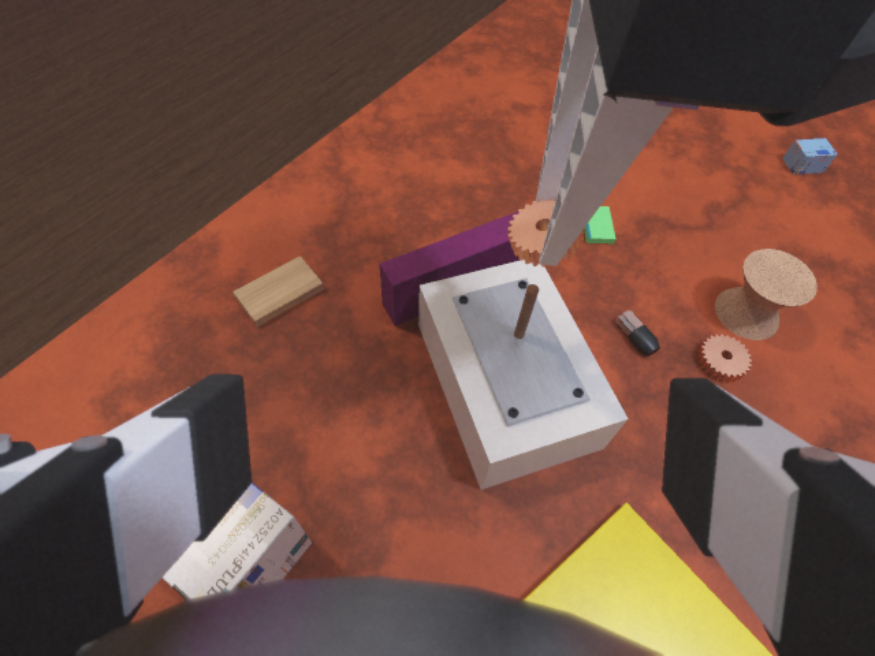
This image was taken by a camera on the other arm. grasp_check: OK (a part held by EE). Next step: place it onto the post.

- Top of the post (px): (533, 289)
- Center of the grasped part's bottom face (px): (547, 239)
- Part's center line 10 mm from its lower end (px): (543, 225)
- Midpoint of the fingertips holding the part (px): (545, 232)
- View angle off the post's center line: 38 deg
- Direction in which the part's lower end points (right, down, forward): [0.31, 0.53, 0.79]
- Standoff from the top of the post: 40.9 mm
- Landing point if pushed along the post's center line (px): (531, 289)
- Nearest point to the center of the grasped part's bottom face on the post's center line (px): (548, 238)
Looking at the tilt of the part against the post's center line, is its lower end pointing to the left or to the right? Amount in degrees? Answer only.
20 deg right
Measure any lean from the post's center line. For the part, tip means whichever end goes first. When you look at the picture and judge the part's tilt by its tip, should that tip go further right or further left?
The tip should go further left.
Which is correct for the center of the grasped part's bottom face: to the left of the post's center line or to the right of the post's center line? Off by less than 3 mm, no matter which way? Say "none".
none
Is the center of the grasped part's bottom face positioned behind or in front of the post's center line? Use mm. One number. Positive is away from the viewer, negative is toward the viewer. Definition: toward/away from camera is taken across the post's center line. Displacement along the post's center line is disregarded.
-0.7
